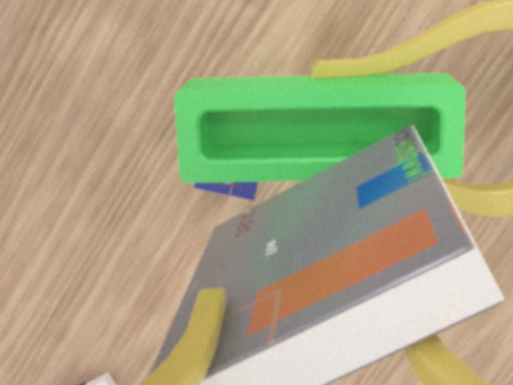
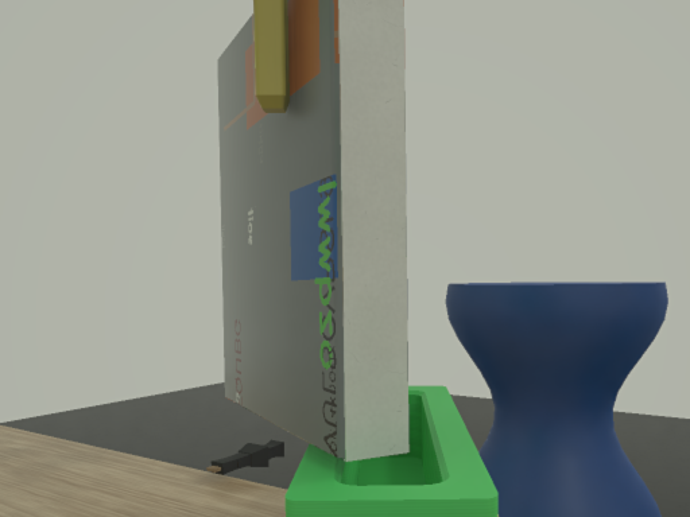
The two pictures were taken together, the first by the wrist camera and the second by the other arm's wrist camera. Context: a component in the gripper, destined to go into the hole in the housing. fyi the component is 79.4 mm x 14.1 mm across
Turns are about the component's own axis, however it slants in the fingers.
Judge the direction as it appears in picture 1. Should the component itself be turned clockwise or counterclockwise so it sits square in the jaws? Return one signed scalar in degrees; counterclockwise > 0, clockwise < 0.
-28
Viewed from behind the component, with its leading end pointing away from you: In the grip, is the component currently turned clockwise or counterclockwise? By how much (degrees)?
Counterclockwise, 28 deg
